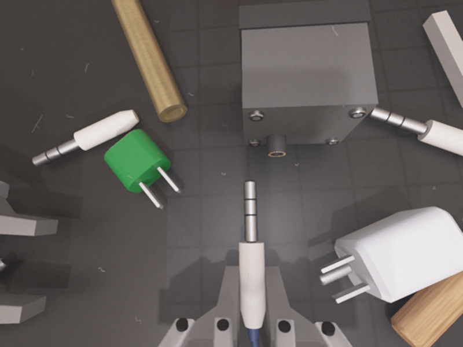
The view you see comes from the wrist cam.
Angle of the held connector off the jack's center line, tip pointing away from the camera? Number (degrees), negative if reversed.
-3

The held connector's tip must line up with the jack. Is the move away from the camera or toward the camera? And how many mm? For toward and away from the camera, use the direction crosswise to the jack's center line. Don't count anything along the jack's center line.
Toward, 2.2 mm

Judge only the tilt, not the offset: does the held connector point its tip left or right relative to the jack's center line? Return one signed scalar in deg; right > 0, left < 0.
0
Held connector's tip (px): (249, 180)
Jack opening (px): (276, 154)
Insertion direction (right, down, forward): [0.01, -0.97, 0.23]
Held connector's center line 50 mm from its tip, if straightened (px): (251, 288)
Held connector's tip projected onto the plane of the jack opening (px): (249, 156)
